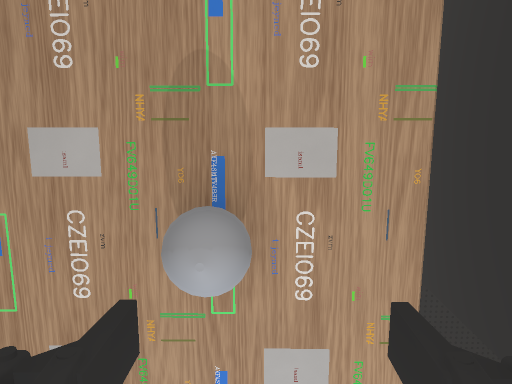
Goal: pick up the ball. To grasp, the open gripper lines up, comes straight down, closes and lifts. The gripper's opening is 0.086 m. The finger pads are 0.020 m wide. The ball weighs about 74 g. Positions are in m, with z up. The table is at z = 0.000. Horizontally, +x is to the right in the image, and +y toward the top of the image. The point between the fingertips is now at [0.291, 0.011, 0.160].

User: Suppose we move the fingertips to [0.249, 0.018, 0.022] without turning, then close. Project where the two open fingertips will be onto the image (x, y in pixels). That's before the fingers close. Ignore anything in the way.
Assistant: [143, 214] and [265, 214]

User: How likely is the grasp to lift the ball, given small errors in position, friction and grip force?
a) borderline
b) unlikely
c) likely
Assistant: a

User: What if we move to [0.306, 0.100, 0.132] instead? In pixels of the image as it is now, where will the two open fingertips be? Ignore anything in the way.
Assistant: [192, 69] and [421, 68]

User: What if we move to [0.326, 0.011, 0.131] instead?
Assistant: [244, 291] and [450, 293]
